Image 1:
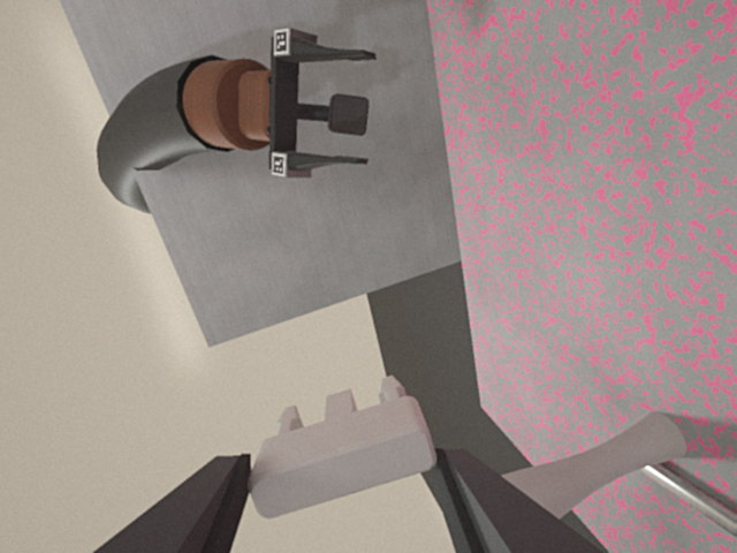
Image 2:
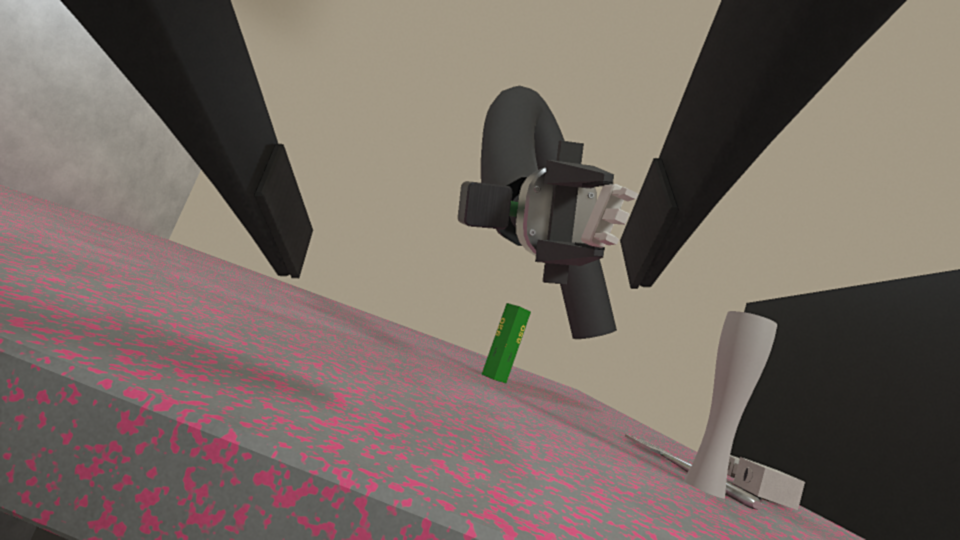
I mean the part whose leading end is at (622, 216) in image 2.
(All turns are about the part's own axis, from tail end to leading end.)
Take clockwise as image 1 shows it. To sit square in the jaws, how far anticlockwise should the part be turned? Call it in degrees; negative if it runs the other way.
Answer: -16.7

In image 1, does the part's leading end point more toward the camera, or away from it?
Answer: Away
